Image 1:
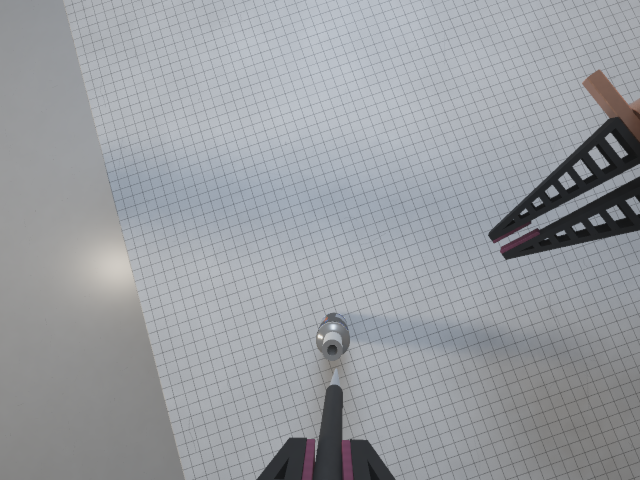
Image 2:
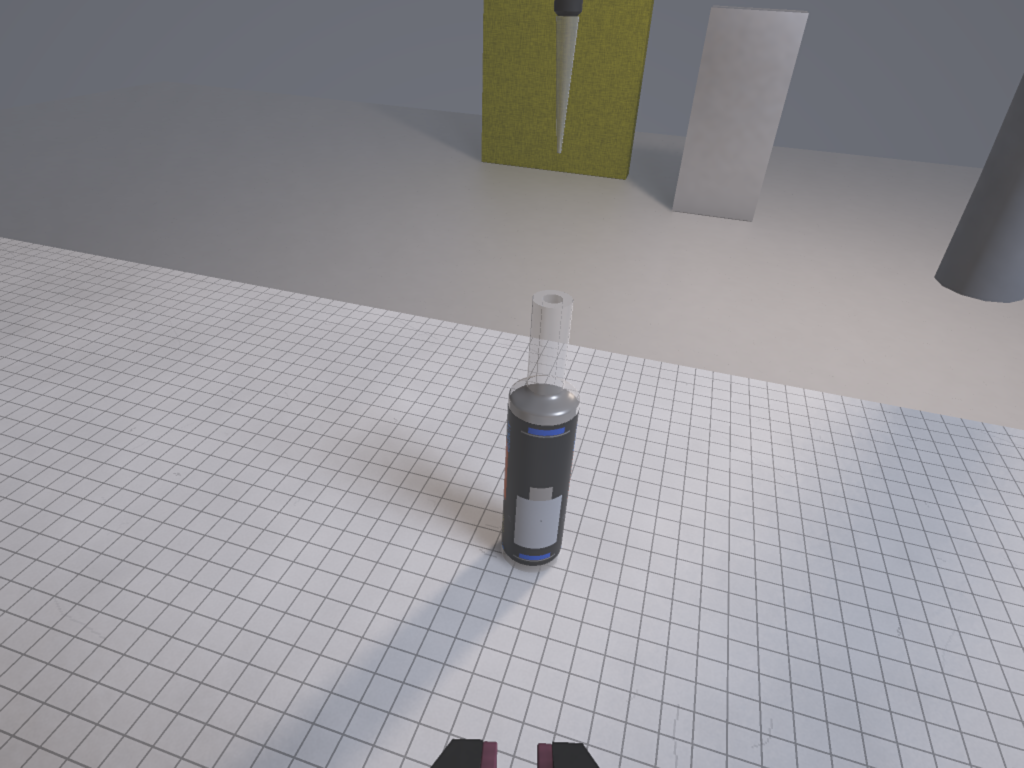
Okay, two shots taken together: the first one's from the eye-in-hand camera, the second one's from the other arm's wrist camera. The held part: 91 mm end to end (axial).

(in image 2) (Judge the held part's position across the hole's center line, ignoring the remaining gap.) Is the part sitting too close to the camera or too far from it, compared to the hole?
Too close
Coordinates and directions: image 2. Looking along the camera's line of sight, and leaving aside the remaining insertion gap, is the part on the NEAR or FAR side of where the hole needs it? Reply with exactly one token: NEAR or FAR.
NEAR
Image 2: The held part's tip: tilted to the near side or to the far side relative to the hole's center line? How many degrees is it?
2.1° to the near side
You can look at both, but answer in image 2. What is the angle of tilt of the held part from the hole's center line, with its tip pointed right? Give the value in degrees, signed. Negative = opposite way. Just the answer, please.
+1.1
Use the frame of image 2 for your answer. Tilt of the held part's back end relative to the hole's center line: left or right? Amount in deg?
1.1° left
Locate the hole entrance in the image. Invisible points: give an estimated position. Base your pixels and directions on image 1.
(332, 350)
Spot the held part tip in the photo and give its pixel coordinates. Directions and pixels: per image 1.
(336, 369)
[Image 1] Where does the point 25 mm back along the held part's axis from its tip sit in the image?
(334, 387)
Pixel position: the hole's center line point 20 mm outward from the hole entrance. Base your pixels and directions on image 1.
(331, 357)
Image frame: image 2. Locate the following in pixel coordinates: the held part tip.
(558, 152)
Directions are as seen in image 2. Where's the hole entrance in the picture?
(552, 298)
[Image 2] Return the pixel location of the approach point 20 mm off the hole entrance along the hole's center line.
(558, 234)
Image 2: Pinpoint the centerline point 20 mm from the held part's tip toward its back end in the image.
(564, 64)
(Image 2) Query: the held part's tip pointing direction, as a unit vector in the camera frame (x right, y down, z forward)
[-0.03, 0.85, 0.53]
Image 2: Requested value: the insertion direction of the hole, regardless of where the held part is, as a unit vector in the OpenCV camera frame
[-0.04, 0.83, 0.56]
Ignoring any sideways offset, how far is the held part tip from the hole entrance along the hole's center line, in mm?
42.2 mm
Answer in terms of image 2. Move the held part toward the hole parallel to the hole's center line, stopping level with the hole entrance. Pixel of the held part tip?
(546, 301)
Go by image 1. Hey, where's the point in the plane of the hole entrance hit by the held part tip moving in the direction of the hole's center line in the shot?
(336, 351)
